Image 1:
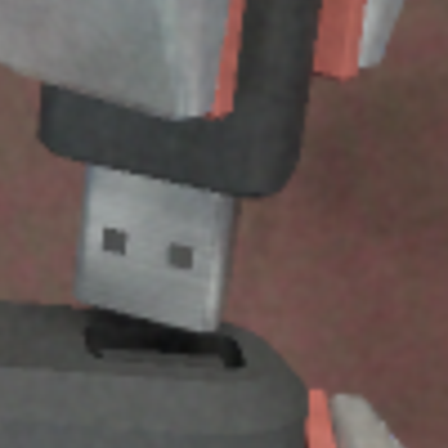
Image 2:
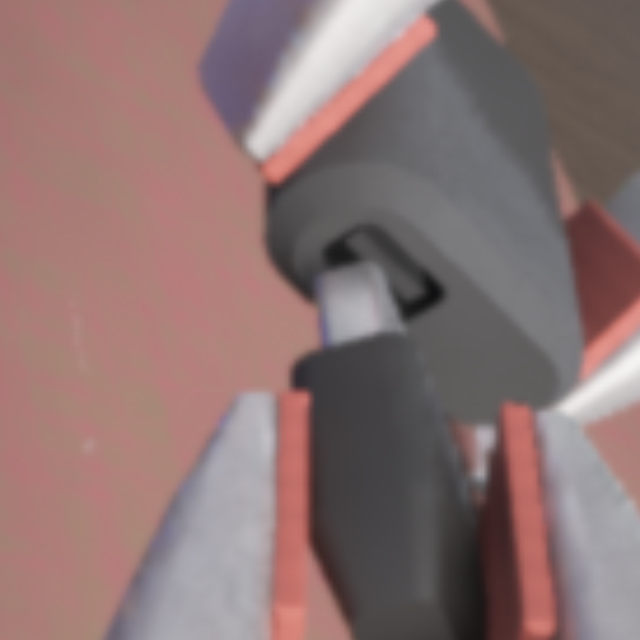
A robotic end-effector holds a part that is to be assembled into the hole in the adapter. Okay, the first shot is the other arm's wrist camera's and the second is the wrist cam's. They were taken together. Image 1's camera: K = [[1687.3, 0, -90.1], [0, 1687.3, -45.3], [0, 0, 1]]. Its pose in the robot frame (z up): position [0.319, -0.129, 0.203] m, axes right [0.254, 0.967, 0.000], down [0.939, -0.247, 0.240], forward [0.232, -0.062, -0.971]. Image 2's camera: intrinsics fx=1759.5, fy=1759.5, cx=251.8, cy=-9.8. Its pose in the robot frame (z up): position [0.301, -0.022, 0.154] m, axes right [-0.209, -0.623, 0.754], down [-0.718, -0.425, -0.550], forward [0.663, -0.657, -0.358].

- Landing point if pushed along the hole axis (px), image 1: (146, 327)
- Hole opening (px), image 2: (384, 273)
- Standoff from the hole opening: 2 mm
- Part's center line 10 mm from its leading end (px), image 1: (165, 166)
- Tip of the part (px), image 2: (361, 313)
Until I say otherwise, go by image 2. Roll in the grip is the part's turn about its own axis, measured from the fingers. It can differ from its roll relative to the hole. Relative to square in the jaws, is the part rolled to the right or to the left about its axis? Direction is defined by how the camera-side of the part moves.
Left
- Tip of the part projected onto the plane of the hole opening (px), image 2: (361, 296)
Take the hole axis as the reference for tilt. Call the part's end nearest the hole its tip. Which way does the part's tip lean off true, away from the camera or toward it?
Away
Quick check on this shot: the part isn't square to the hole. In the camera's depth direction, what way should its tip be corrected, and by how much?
Toward the camera, 3.3°
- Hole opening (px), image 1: (163, 346)
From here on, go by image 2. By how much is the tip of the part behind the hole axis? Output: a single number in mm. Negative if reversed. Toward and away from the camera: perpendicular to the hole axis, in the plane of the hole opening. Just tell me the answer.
+2
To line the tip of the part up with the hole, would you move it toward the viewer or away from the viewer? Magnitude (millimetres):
2 mm toward
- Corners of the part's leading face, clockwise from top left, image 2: (309, 275), (375, 255), (412, 350), (347, 368)
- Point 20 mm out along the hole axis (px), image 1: (194, 54)
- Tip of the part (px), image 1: (149, 302)
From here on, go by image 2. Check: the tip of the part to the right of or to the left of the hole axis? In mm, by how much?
2 mm left
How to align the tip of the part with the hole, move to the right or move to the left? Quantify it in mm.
2 mm right
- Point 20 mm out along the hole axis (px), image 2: (393, 481)
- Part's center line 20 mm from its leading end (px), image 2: (391, 513)
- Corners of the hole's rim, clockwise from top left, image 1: (81, 323), (234, 335), (249, 370), (88, 359)
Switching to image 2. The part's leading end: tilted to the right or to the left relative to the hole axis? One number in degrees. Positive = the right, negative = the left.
-4.8
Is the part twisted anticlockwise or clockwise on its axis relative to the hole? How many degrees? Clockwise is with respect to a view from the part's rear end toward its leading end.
21.4° clockwise
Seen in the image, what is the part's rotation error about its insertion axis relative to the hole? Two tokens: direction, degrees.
clockwise 21.4
